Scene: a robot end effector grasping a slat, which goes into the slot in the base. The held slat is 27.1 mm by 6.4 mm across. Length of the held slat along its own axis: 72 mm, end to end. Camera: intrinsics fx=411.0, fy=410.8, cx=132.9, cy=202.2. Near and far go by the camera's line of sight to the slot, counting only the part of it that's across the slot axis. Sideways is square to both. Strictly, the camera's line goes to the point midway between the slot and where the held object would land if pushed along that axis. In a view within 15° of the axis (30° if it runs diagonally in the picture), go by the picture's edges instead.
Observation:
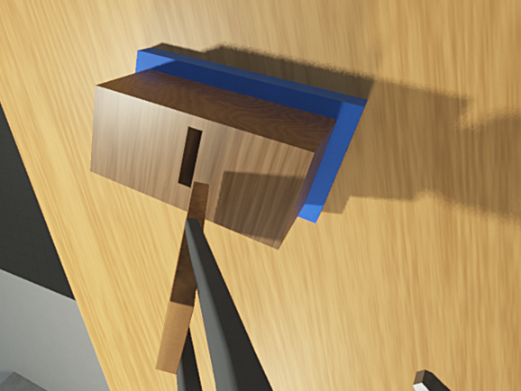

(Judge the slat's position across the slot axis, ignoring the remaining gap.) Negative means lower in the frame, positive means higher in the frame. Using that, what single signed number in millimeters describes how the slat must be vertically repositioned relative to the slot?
+18.7 mm
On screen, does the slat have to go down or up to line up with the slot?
Up
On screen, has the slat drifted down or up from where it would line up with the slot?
Down
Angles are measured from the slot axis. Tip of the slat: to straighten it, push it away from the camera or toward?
Toward
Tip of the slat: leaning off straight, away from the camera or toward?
Away
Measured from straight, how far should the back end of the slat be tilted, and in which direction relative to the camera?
13.1°, away from the camera
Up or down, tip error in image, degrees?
Up 16.0°
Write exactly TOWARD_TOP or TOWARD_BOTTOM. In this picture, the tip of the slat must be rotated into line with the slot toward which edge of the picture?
TOWARD_BOTTOM
